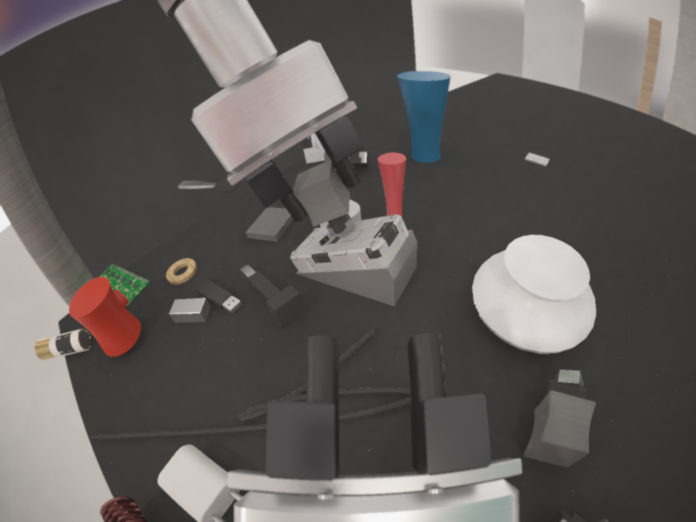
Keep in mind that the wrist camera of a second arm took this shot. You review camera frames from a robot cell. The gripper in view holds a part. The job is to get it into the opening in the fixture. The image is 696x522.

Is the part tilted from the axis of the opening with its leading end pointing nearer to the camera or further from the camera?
further
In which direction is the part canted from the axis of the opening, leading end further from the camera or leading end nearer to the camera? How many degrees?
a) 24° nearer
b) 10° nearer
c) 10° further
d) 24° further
c
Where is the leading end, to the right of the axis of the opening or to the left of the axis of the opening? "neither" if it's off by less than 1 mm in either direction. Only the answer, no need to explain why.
right
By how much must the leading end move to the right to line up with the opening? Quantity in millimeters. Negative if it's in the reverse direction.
-11.7
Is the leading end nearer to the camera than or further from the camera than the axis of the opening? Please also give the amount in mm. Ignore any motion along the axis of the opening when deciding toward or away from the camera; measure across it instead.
Hard to tell from this view: probably between 16.0 mm nearer and 6.0 mm nearer. A closer look or another angle would help.
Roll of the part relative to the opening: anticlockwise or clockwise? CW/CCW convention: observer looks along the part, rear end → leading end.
anticlockwise
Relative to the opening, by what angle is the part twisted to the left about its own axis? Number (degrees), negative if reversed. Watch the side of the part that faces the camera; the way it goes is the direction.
-27
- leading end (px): (343, 229)
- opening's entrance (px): (331, 236)
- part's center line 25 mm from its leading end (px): (329, 204)
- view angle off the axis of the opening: 69°
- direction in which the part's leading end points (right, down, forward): [0.43, 0.69, 0.59]
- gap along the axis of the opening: 4.0 mm
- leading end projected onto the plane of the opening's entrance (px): (346, 233)
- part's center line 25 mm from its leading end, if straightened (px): (329, 202)
